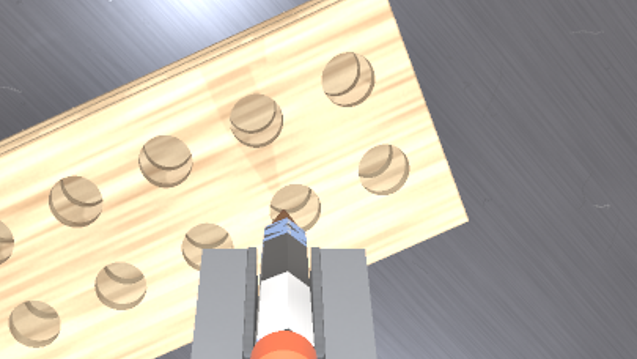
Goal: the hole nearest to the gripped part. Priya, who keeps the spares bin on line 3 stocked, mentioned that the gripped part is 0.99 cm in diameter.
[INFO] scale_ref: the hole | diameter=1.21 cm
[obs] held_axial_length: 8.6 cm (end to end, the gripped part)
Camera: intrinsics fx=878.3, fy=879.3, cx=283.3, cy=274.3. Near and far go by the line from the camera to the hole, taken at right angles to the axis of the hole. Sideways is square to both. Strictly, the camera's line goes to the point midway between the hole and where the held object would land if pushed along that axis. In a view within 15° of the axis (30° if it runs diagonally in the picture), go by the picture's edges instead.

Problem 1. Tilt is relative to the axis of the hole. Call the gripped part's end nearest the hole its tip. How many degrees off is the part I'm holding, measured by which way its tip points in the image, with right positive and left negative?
5.5°
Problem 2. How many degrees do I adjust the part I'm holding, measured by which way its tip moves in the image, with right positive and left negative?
-5.5°
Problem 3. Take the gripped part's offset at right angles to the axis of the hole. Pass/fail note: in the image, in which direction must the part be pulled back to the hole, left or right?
Right
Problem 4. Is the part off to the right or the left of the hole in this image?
The left
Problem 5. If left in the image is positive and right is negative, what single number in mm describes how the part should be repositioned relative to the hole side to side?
-2.7 mm
